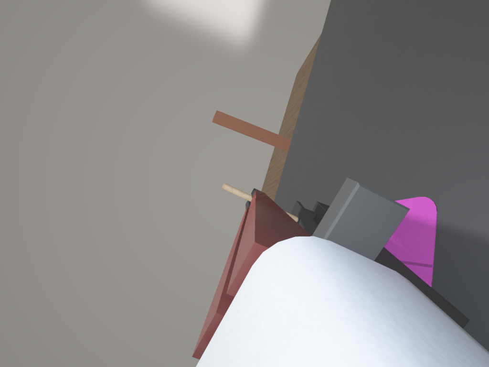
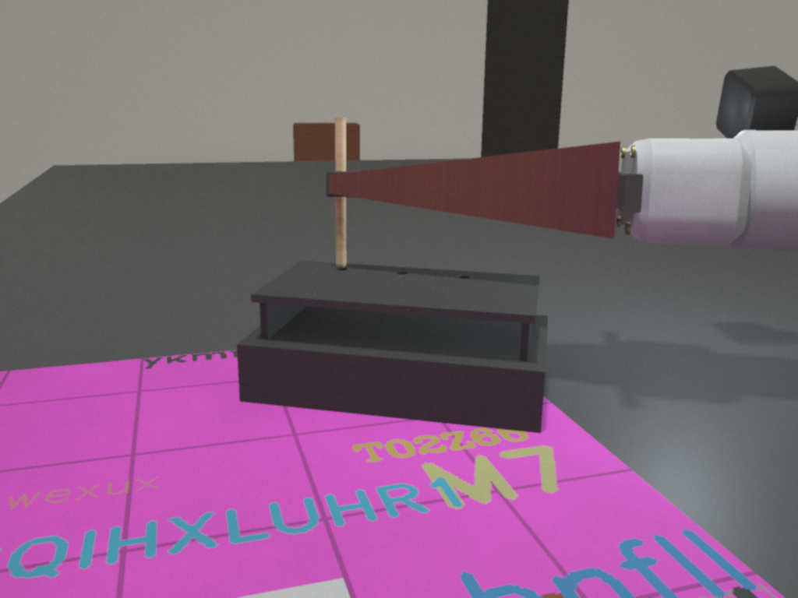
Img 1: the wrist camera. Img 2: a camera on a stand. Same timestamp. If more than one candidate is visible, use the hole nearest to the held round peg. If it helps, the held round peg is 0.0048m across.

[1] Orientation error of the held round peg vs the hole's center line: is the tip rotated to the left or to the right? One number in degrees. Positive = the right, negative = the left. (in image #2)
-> -0.4
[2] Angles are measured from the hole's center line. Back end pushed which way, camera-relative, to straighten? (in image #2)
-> Toward the camera.
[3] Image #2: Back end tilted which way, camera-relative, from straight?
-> Away from the camera.
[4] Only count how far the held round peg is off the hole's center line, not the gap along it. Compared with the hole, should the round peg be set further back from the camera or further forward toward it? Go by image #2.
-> Further forward
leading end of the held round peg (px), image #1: (298, 220)
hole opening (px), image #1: (297, 222)
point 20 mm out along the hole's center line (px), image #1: (275, 214)
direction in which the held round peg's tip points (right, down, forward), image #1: [0.90, 0.43, 0.11]
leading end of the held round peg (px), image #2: (341, 268)
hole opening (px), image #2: (341, 269)
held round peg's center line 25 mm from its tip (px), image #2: (340, 212)
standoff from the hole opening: 0 mm
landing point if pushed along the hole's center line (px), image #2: (341, 268)
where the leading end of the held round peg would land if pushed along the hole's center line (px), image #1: (298, 220)
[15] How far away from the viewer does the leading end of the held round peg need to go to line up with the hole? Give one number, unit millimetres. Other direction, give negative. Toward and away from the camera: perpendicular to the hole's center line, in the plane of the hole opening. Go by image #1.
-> 0
